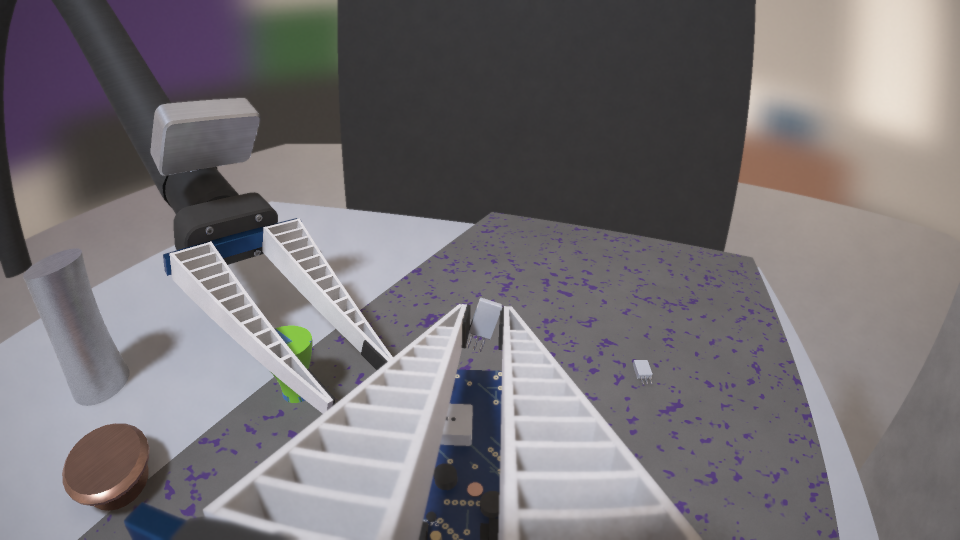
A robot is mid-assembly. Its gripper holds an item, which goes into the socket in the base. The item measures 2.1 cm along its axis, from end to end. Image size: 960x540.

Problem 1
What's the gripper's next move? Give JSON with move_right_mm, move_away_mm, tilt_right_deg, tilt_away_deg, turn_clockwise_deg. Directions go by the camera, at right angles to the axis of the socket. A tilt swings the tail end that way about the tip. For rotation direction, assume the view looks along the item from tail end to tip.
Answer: {"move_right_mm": -11.1, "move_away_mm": -29.3, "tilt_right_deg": -20, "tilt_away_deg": -23, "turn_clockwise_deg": -2}

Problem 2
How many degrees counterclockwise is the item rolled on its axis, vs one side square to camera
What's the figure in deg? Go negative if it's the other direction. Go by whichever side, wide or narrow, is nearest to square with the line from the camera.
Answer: +8
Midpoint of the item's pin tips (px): [473, 349]
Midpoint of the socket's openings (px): [446, 418]
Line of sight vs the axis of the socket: 32 deg
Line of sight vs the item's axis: 66 deg
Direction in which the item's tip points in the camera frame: [-0.33, 0.92, 0.24]
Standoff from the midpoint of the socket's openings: 3 mm
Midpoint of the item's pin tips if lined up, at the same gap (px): [445, 414]
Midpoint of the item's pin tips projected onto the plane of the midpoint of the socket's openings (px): [473, 354]
